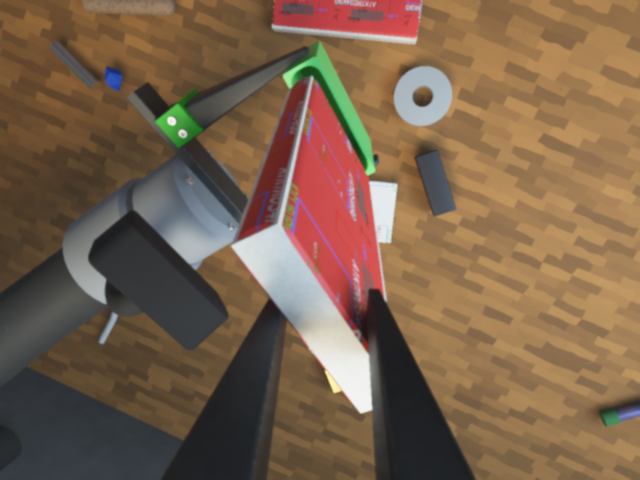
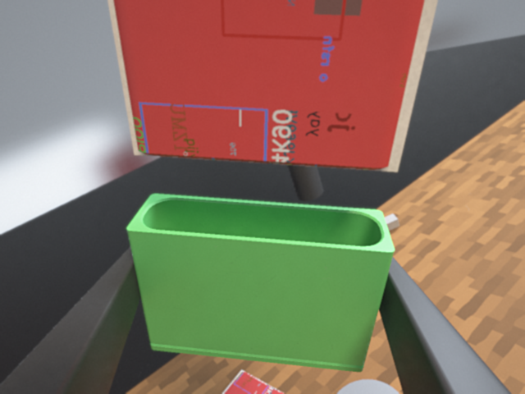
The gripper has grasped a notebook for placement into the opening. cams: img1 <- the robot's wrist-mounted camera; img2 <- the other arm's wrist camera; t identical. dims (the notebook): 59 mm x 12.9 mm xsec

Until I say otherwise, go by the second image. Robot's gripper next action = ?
It's lined up and straight, so slide it straight in.

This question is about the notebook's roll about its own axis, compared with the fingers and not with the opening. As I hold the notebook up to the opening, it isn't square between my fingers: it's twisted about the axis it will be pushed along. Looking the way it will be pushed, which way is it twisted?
Counterclockwise
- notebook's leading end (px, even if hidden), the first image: (332, 138)
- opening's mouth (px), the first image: (331, 126)
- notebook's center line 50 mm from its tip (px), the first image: (330, 186)
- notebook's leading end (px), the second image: (262, 153)
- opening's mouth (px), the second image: (260, 219)
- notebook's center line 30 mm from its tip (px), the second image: (265, 7)
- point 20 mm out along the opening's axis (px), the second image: (262, 147)
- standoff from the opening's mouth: 0.018 m
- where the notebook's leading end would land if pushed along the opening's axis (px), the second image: (260, 218)
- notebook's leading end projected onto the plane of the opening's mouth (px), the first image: (332, 125)
